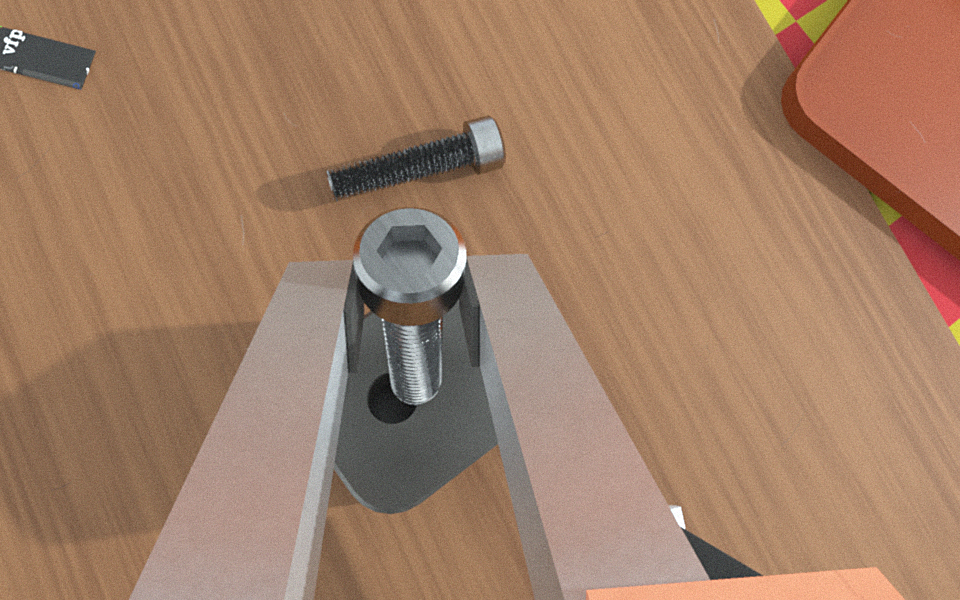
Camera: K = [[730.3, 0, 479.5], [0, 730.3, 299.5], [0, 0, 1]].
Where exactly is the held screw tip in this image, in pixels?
(415, 381)
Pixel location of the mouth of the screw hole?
(392, 397)
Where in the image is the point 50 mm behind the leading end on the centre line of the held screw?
(410, 276)
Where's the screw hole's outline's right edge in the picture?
(418, 398)
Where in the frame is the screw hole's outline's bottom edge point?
(391, 424)
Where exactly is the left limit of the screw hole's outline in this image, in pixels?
(366, 397)
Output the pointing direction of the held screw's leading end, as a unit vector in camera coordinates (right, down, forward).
[-0.06, 0.47, 0.88]
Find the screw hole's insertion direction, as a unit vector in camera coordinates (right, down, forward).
[-0.11, 0.20, 0.97]
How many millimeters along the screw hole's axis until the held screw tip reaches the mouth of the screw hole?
Unclear from nearly end-on: roughly 9 to 28 mm. A side view would settle it.
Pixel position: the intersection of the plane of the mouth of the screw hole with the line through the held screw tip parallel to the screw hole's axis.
(414, 386)
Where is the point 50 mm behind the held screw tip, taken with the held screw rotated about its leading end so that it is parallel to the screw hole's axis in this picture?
(423, 354)
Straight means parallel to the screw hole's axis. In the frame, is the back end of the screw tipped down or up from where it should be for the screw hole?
up
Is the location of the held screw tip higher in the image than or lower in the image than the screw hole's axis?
Higher
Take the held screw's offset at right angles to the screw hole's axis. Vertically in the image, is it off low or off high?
High
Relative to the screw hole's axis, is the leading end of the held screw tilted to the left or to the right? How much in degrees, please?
Right, 3 degrees
